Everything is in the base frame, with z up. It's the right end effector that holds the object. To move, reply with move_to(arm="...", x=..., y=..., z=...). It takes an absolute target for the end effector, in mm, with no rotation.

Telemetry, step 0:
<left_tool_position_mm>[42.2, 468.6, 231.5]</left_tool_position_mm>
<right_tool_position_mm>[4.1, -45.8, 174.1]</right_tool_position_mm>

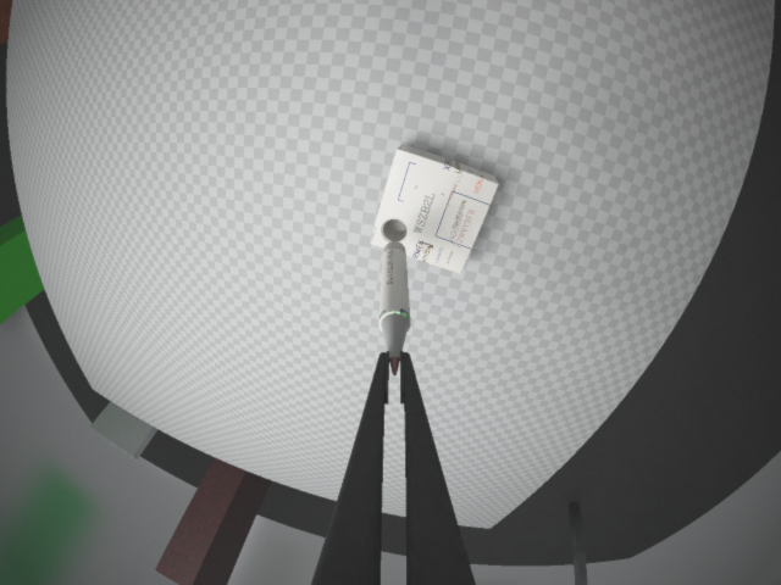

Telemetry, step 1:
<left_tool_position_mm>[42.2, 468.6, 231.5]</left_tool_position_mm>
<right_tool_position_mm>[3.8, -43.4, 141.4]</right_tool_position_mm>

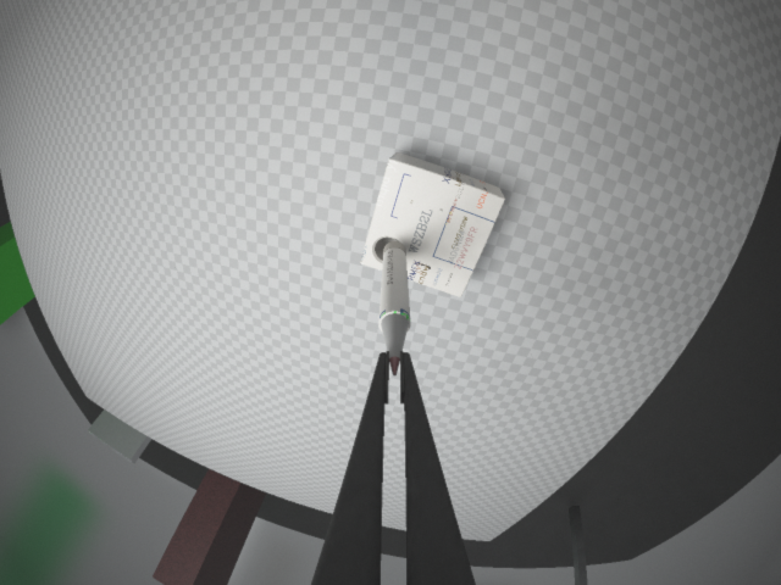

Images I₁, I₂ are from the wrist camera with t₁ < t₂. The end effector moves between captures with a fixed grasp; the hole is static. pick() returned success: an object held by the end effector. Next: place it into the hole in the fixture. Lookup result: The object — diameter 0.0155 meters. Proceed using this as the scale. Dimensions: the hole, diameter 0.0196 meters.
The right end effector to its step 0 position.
move_to(arm="right", x=4.1, y=-45.8, z=174.1)

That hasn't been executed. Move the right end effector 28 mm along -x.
move_to(arm="right", x=-24.2, y=-43.4, z=141.4)
